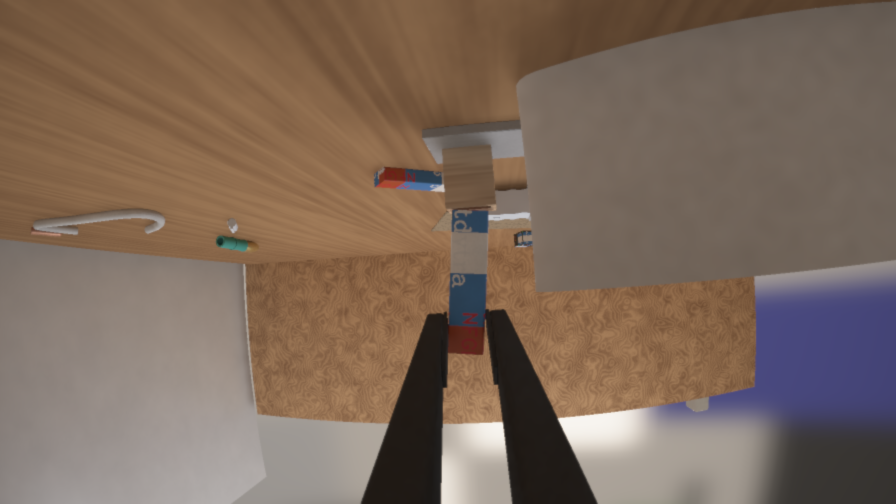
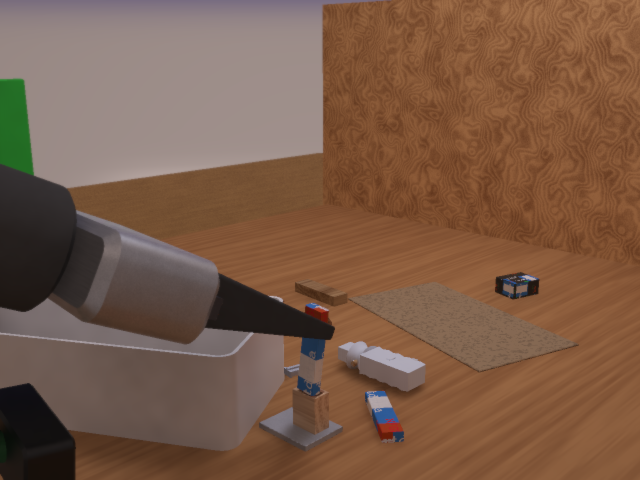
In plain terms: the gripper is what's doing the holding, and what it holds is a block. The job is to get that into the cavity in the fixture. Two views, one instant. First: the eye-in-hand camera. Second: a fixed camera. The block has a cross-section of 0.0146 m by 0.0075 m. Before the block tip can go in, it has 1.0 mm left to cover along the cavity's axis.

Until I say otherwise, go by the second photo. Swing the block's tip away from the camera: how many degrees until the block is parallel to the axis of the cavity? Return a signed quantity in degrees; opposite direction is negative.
-2
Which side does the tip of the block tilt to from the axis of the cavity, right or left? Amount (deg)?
left, 6°
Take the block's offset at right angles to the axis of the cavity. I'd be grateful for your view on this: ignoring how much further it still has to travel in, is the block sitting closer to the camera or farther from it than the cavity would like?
closer
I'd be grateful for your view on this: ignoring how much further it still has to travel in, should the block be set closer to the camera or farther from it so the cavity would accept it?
farther
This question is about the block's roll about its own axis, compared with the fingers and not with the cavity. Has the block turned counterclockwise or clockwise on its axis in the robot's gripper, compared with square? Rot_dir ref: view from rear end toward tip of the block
counterclockwise
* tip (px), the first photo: (470, 211)
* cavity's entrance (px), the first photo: (472, 209)
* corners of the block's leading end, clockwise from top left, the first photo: (451, 209), (488, 210), (488, 212), (454, 212)
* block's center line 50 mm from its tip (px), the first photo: (466, 333)
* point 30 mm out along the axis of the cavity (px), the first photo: (476, 282)
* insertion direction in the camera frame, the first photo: [-0.06, -0.99, 0.08]
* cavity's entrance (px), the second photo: (310, 390)
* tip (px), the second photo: (308, 390)
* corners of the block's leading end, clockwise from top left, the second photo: (296, 387), (304, 384), (320, 393), (312, 396)
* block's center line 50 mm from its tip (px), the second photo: (315, 319)
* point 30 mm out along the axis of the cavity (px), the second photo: (310, 347)
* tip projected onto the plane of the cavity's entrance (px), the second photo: (308, 391)
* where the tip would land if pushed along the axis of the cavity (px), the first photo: (470, 208)
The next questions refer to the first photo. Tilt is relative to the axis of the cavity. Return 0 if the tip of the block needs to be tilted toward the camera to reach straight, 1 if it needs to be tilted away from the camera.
1
